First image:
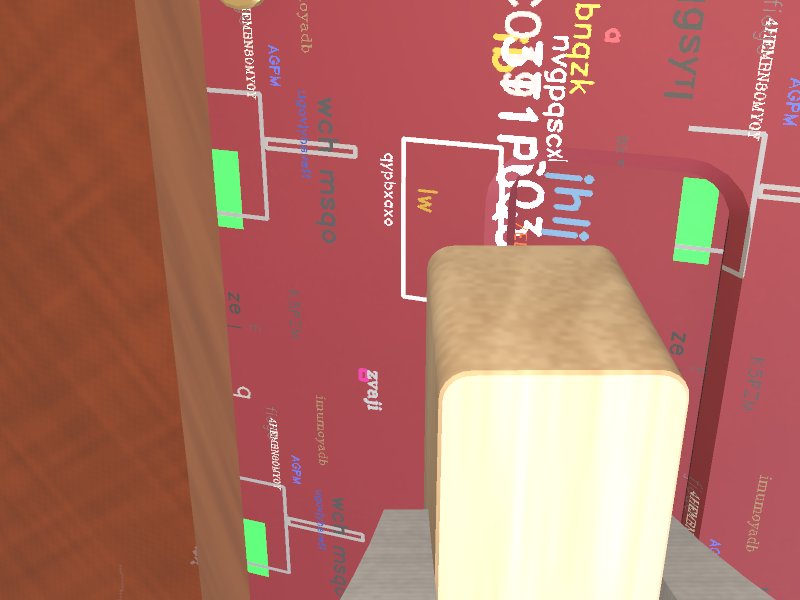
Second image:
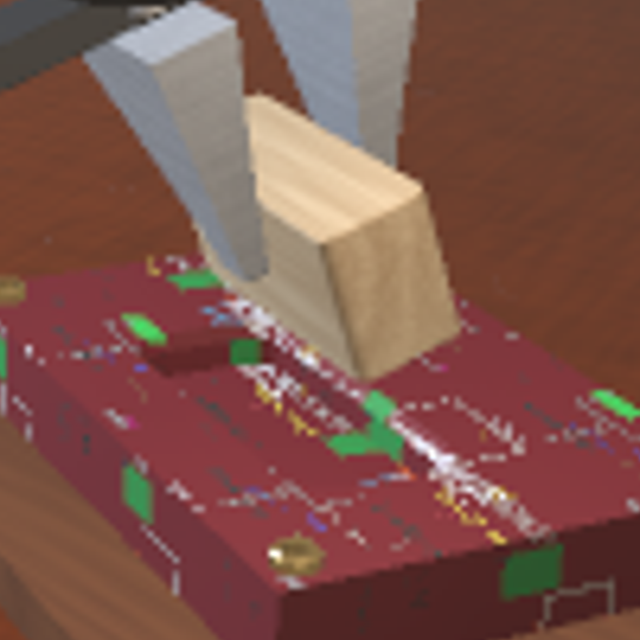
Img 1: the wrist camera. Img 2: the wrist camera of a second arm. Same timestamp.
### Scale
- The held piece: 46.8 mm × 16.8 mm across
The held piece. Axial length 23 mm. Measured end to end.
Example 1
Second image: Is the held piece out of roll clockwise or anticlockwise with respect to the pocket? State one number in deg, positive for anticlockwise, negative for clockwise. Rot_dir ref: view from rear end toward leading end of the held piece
0

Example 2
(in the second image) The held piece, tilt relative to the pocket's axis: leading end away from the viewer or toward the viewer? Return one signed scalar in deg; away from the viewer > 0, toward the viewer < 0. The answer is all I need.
10

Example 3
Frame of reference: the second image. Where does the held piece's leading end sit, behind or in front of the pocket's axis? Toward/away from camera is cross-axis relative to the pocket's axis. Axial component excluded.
Behind

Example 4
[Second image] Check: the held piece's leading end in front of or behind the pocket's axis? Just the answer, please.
Behind

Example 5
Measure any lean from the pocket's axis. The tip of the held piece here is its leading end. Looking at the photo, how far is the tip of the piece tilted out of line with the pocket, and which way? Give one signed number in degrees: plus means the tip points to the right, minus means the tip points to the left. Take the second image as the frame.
16°

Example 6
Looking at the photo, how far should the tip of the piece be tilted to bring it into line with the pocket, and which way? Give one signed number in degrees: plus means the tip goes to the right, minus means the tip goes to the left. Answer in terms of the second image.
-16°

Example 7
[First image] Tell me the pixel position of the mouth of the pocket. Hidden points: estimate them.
(593, 401)

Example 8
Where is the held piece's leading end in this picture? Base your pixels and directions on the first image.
(509, 467)

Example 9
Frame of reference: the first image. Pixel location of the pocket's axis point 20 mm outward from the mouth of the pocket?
(562, 509)

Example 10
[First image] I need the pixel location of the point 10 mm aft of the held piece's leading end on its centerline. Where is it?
(522, 533)

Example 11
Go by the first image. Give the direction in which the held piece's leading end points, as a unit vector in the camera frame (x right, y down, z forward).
[-0.01, -0.42, 0.91]

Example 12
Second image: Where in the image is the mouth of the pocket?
(287, 399)

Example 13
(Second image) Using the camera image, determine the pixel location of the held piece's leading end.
(328, 297)

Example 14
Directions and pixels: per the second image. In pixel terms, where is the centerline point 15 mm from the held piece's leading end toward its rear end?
(302, 208)

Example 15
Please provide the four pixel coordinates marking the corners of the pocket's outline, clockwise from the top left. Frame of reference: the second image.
(140, 343), (268, 322), (451, 460), (310, 489)

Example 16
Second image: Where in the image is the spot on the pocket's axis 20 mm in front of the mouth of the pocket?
(293, 269)

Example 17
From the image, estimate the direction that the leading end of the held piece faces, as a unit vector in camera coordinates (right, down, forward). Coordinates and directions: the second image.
[0.28, 0.86, 0.43]

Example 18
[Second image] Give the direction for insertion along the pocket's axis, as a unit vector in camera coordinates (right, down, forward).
[-0.02, 0.95, 0.32]

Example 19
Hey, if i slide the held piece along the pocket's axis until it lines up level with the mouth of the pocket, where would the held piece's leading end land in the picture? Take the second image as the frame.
(323, 391)

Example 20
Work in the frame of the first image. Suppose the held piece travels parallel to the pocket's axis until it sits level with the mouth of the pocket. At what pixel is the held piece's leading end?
(539, 394)

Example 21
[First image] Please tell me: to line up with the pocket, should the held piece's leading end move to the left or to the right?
Right

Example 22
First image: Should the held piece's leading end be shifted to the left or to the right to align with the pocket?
Right
